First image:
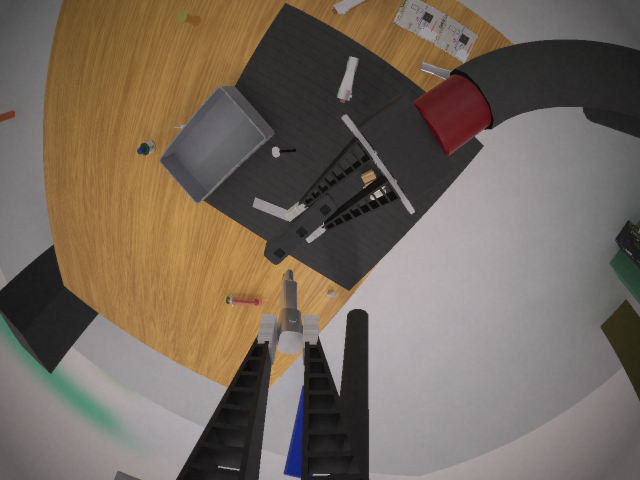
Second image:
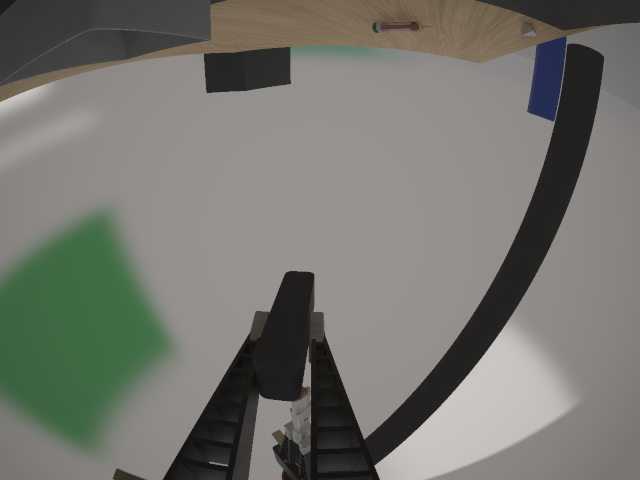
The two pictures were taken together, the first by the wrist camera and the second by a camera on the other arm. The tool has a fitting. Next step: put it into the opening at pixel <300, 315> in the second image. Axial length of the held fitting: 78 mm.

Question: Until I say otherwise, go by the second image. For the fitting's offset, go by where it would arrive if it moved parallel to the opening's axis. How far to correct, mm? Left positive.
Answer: -1.2 mm
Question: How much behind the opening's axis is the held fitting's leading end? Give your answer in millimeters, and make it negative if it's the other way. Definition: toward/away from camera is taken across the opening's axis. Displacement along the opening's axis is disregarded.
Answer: -12.3
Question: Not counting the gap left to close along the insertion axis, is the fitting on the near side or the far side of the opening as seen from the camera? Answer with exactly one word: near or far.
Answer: near
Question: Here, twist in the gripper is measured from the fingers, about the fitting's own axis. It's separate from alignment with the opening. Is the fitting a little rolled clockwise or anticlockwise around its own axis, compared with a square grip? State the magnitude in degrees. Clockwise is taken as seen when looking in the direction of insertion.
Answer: Can't tell exactly from this view: probably between 28 degrees clockwise and 5 degrees anticlockwise. I'd look again from closer, or from another side.
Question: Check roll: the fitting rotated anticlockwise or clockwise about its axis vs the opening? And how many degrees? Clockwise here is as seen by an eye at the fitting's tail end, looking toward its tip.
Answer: Unclear from this view: probably between 16 degrees anticlockwise and 48 degrees anticlockwise. A closer look or another angle would help.
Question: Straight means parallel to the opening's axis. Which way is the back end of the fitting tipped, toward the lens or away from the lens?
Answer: Toward the lens
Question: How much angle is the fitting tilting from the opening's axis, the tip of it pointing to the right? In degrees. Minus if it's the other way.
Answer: 0
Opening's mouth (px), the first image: (279, 253)
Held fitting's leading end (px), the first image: (287, 278)
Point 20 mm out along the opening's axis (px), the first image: (278, 261)
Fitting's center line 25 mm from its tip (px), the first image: (288, 294)
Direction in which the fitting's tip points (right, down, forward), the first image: [-0.10, -0.31, 0.95]
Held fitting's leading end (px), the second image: (300, 389)
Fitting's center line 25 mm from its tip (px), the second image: (301, 407)
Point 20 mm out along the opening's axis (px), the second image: (301, 336)
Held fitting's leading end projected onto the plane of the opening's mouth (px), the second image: (299, 325)
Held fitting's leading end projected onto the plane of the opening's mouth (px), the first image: (288, 245)
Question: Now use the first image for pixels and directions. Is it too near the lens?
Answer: Yes
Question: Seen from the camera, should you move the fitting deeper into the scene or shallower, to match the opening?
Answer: Deeper
